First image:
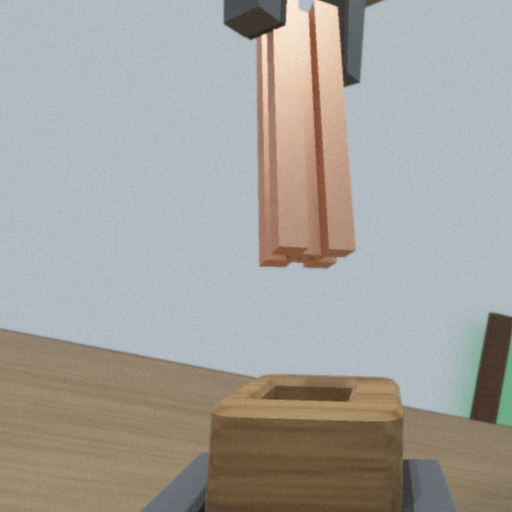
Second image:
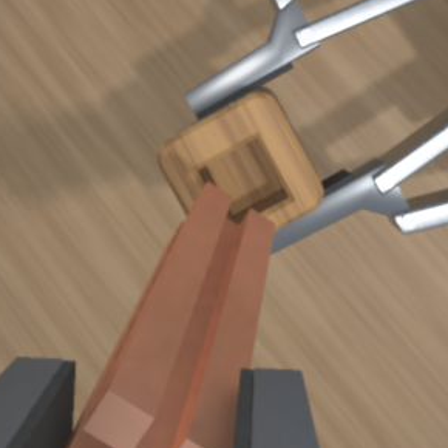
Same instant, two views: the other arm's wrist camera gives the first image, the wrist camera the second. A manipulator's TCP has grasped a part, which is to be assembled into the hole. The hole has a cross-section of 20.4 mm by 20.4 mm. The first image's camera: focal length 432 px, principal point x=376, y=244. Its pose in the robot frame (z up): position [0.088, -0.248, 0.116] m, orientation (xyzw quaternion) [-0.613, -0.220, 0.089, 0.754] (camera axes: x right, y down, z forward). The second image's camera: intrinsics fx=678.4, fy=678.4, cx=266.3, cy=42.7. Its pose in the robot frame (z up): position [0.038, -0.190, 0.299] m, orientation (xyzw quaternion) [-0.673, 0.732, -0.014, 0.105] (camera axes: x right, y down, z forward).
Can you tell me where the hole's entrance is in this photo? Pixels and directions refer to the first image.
x=308, y=388
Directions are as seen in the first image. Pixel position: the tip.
x=305, y=258
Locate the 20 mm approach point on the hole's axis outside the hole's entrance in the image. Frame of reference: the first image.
x=311, y=305
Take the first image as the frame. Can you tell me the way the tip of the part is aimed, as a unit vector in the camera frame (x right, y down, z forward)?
[0.09, 0.96, -0.28]
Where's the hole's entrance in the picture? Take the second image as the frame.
x=242, y=184
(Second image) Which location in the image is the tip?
x=221, y=233
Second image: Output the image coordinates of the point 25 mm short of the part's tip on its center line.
x=203, y=285
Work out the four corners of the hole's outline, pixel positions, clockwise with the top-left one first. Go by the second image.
x=196, y=171, x=256, y=138, x=289, y=198, x=229, y=231
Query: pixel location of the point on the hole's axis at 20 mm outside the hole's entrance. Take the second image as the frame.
x=239, y=199
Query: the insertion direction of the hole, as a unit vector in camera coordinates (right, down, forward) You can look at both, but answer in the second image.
[0.01, 0.01, 1.00]
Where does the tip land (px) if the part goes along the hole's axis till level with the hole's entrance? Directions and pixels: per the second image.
x=228, y=204
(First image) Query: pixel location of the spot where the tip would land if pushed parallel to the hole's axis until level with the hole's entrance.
x=300, y=383
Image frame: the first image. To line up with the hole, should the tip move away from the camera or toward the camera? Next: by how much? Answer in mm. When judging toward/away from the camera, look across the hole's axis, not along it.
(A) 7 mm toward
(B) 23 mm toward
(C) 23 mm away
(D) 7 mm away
A
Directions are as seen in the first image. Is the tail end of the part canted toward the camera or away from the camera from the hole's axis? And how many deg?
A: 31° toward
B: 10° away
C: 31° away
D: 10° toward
B
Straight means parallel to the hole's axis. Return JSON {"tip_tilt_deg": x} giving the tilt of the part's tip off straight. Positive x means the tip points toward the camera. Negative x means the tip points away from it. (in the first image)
{"tip_tilt_deg": 10}
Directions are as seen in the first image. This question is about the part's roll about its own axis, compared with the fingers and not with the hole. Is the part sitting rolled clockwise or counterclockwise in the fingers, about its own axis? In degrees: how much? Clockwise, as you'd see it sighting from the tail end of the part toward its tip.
29° clockwise
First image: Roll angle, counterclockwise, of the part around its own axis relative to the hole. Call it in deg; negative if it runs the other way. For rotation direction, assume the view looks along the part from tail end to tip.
+29
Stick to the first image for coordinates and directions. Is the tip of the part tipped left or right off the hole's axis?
right
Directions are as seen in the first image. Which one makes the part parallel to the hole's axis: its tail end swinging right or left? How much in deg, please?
5° right
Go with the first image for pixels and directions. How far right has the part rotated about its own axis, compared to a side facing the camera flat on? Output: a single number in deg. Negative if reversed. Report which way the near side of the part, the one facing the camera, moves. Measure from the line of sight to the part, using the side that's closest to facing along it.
+20
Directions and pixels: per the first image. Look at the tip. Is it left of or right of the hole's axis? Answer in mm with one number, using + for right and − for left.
-2
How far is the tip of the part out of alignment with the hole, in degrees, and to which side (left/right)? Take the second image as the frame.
5 degrees, right
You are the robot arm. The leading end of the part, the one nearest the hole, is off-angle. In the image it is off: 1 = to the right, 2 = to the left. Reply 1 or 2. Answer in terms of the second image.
1
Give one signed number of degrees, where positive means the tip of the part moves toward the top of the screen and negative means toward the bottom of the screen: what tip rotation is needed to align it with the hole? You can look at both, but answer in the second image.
-10
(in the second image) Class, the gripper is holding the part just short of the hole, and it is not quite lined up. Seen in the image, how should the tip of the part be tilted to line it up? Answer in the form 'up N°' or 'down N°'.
down 10°
